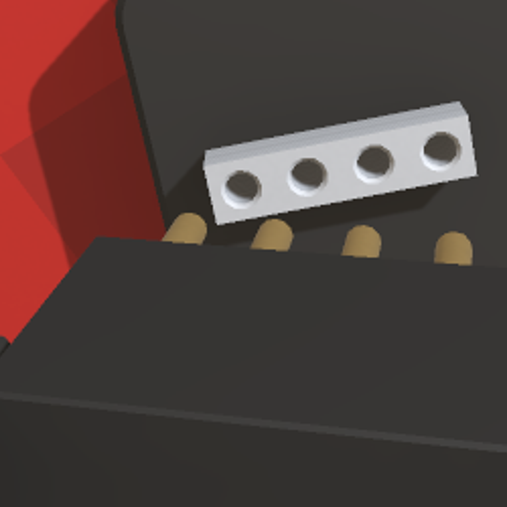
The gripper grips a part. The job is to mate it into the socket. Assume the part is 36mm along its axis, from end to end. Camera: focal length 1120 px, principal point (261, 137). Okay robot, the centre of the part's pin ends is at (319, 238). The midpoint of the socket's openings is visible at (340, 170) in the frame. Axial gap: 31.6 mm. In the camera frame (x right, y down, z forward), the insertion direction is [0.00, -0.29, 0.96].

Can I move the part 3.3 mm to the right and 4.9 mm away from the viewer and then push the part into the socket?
Not yet. Swing the part's rear end 11° to the right, pivoting on its leading end. Turn it 11° anticlockwise, as seen from its rear end. Then make that move, and guide it straight in.
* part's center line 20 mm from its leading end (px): (281, 349)
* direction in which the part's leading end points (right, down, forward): [0.19, -0.33, 0.93]
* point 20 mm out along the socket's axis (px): (353, 233)
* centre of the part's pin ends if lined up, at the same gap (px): (363, 280)
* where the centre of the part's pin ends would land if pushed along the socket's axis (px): (306, 137)
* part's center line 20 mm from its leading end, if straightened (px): (332, 340)
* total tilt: 11°
